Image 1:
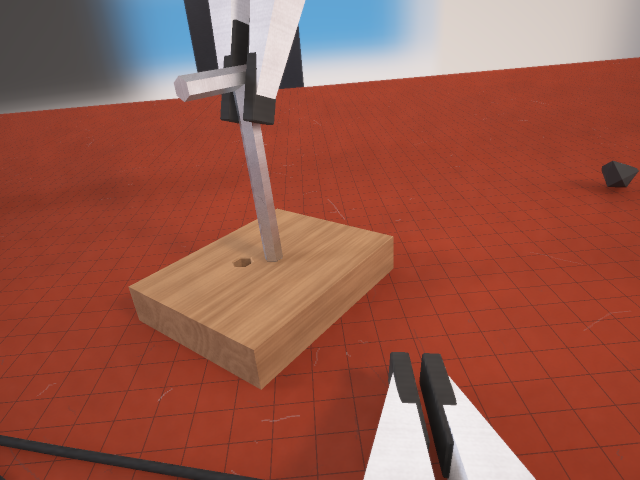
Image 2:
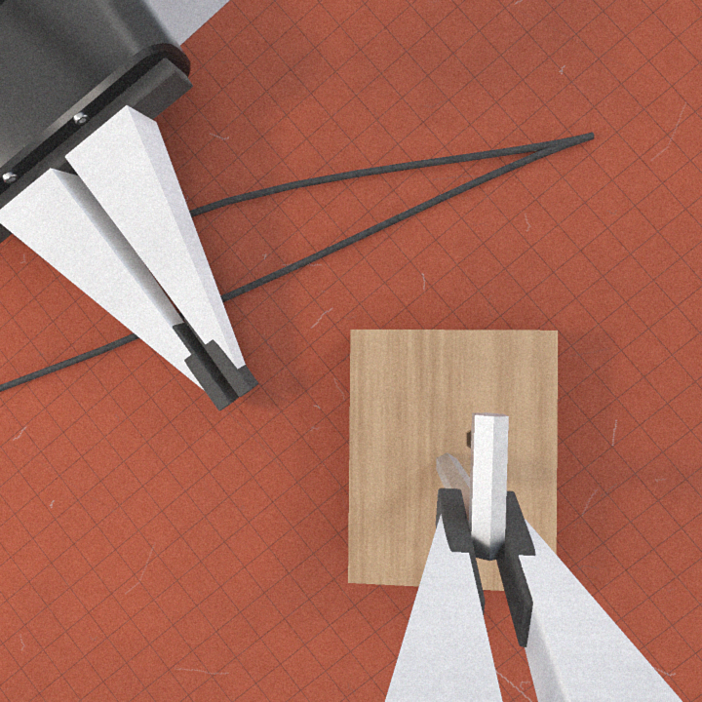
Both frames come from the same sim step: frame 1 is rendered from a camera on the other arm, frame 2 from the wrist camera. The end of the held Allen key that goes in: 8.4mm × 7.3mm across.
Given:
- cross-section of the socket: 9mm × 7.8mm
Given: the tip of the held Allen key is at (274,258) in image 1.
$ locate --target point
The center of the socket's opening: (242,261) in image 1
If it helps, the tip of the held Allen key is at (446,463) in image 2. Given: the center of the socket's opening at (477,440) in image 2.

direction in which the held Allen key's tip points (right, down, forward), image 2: [0.05, 0.00, 1.00]
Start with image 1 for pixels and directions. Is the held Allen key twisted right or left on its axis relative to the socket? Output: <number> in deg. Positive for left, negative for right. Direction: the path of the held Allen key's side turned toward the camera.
1
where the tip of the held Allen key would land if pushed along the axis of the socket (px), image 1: (274,259)
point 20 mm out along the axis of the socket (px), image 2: (485,450)
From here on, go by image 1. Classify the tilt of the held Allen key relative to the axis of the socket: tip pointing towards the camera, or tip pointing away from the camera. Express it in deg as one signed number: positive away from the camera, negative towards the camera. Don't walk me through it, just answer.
-2
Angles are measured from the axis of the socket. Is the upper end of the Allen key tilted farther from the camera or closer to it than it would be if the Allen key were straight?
farther
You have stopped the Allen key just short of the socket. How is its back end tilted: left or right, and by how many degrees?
Left, 2°
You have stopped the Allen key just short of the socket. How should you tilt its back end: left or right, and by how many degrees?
Right, 2°
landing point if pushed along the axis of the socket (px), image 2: (446,463)
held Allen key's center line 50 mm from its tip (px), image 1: (253,147)
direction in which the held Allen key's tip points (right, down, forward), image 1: [0.12, 0.90, 0.42]
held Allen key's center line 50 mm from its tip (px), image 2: (467,502)
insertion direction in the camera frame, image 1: [0.08, 0.89, 0.45]
